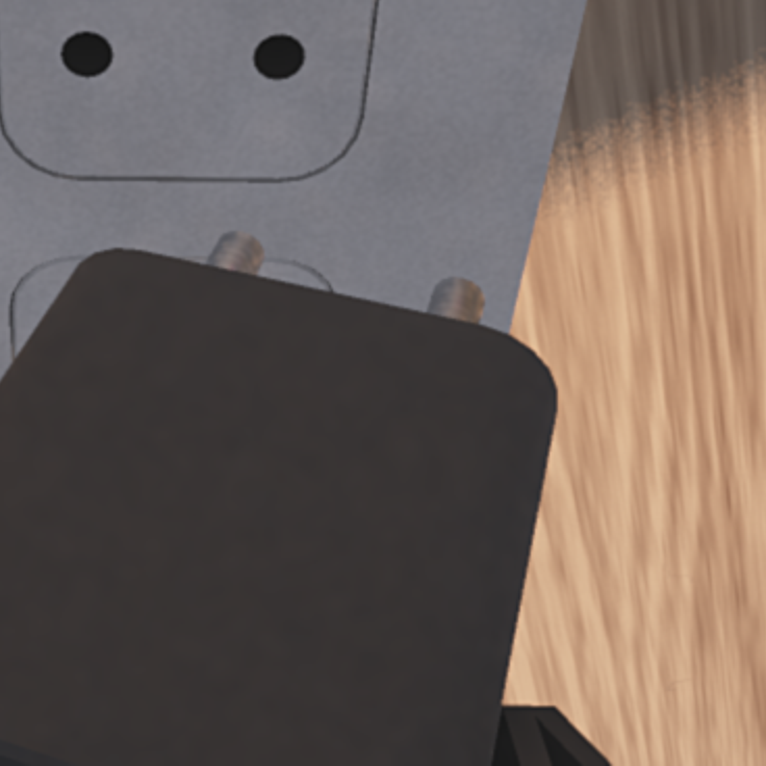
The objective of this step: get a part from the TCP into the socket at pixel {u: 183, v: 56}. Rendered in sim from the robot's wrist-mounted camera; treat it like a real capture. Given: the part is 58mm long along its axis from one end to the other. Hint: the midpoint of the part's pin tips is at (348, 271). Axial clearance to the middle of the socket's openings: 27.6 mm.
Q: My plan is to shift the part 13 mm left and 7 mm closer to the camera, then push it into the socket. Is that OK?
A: Not yet. Tilt the part's back end 20.1 deg right and 3.6 deg farther from the camera, pivoting on its tip. Then make that move, and slide it straight in.
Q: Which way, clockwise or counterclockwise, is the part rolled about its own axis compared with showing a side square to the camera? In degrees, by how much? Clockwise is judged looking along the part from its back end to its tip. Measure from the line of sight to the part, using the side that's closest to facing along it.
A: counterclockwise, 12.7 deg
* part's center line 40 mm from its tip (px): (200, 630)
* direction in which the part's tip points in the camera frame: [0.34, -0.57, 0.75]
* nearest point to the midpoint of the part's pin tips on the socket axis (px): (191, 219)
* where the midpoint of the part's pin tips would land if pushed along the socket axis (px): (316, 103)
